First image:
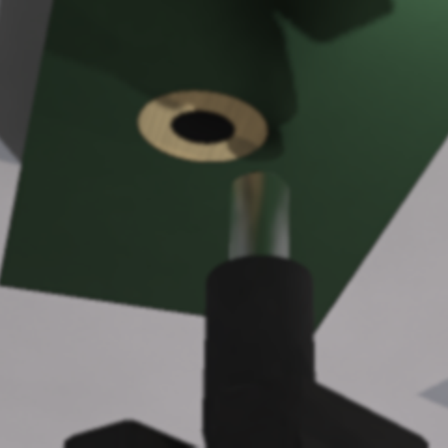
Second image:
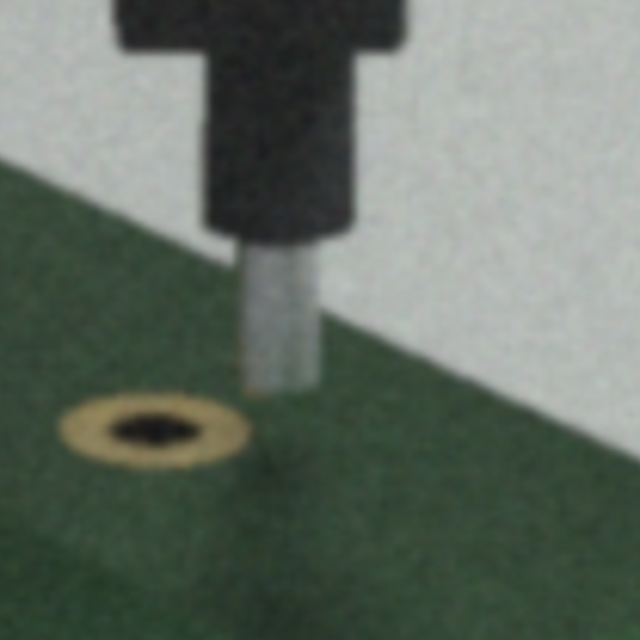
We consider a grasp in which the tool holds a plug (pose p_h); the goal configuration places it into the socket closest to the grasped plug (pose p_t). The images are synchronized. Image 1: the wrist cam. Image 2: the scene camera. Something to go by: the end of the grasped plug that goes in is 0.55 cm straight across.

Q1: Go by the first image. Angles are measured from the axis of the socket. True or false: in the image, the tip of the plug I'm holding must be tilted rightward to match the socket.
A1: True
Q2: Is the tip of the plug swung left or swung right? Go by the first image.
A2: It's swung left.
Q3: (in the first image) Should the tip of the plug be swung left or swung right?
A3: It should be swung right.
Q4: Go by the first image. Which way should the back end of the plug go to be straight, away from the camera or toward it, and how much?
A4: Away from the camera, 4.3 degrees.
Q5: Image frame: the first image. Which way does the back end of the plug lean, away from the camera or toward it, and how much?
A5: Toward the camera, 4.3 degrees.
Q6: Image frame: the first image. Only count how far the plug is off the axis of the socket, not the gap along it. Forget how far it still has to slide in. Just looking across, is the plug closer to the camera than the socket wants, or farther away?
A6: farther away
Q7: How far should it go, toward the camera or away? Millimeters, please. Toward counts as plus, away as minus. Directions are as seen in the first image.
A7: +5.1 mm
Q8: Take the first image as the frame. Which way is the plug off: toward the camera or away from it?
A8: Away from the camera, 5.1 mm.
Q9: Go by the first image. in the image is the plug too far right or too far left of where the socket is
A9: too far right
